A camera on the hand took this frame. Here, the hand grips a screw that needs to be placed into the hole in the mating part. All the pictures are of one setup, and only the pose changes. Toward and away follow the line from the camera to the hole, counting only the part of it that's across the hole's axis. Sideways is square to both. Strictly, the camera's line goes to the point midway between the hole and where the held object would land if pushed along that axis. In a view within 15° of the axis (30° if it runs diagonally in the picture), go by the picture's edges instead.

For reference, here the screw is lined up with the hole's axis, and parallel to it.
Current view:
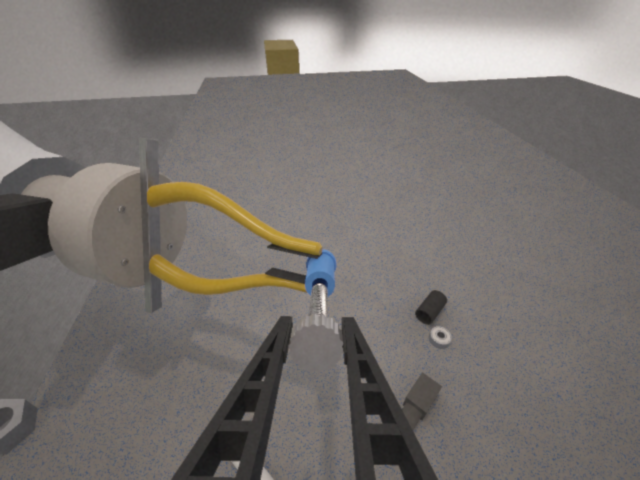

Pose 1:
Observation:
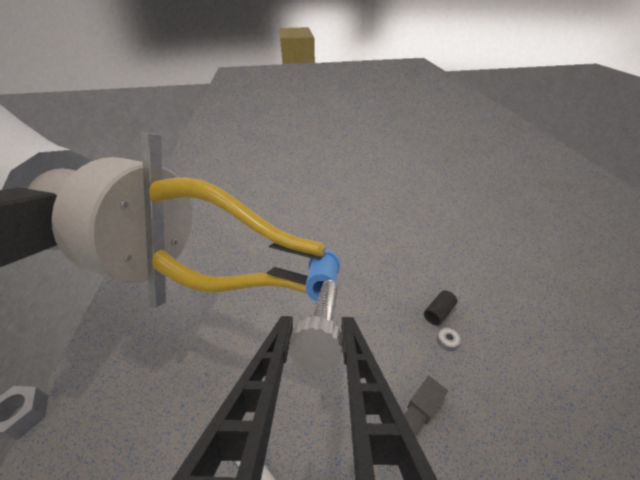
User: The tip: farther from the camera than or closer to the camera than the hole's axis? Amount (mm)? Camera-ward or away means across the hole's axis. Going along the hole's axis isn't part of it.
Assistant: closer, 2 mm

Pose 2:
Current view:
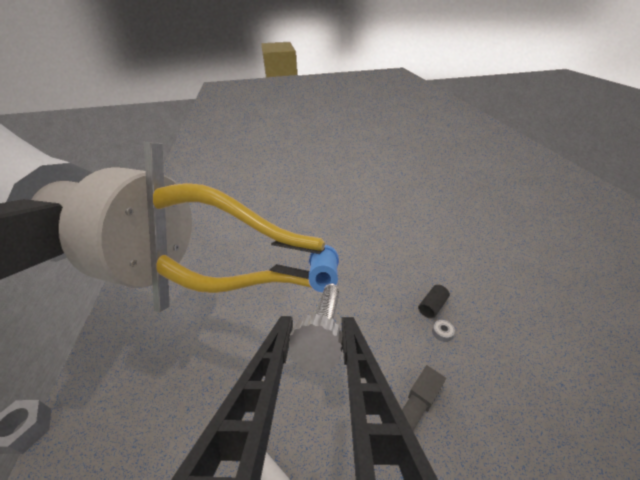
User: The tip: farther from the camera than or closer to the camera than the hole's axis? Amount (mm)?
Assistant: farther, 1 mm

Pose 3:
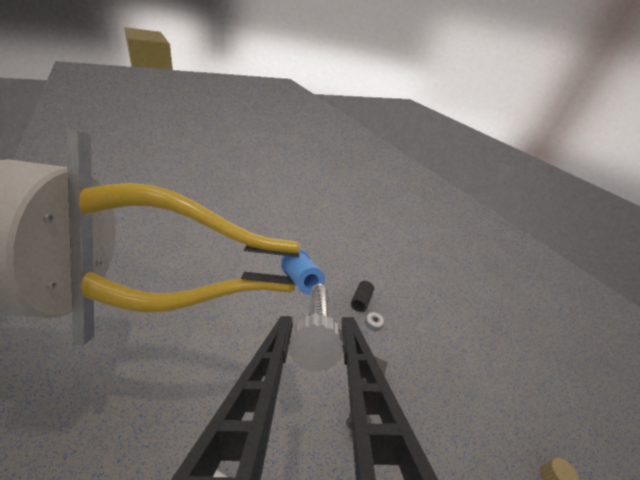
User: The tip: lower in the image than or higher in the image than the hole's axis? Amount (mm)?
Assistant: 0 mm

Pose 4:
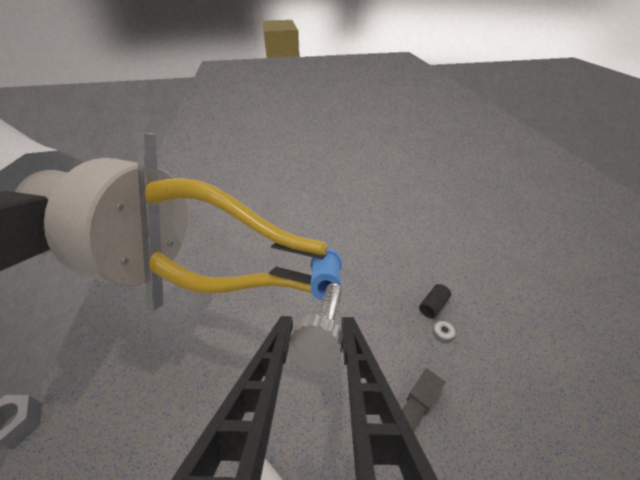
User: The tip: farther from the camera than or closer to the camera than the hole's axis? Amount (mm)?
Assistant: 0 mm

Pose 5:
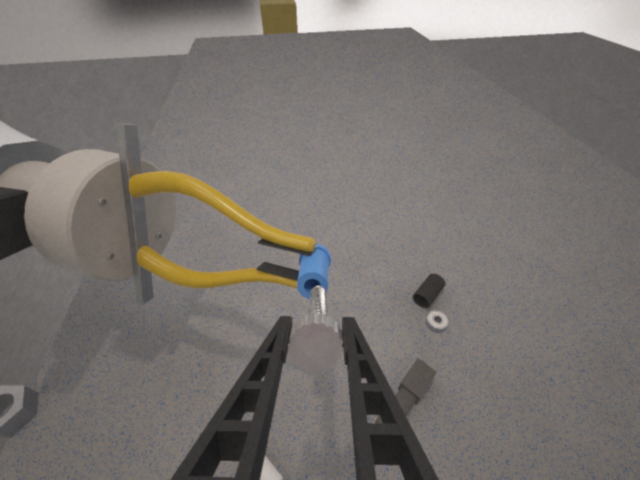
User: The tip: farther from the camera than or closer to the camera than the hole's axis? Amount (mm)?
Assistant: farther, 3 mm

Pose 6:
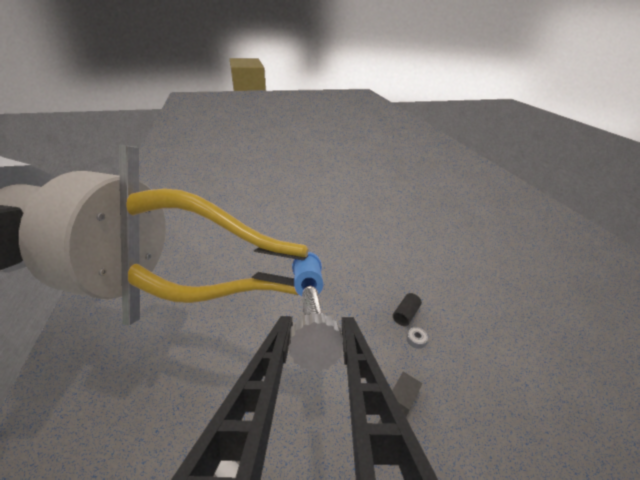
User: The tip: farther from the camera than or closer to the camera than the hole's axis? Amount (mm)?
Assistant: 0 mm

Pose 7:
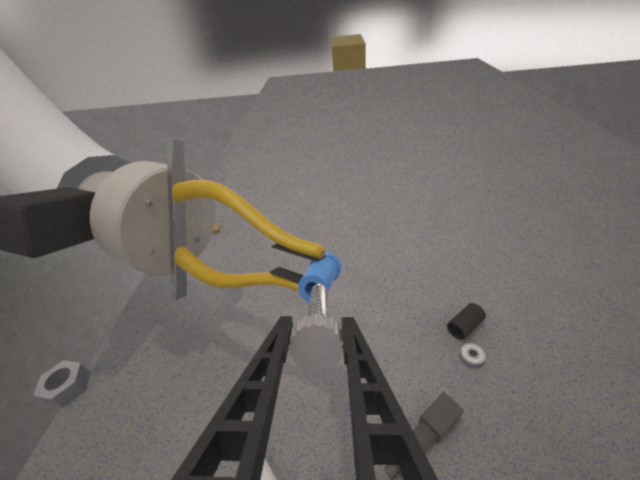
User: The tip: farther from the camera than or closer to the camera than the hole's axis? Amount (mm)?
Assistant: closer, 2 mm
